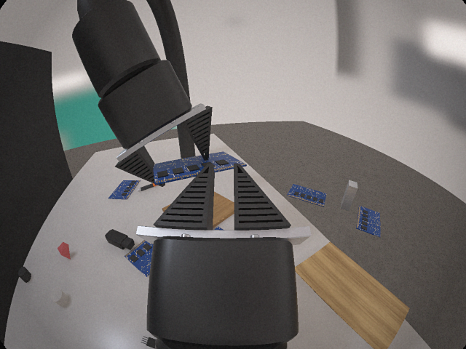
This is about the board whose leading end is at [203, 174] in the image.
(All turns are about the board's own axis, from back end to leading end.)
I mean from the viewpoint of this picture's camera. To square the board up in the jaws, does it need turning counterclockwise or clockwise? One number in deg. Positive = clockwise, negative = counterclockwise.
-23.5
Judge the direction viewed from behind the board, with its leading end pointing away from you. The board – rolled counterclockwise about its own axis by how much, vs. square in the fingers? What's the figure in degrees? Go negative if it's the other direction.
+23.5
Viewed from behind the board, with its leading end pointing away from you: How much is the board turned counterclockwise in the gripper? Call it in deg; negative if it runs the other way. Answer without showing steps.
+23.5
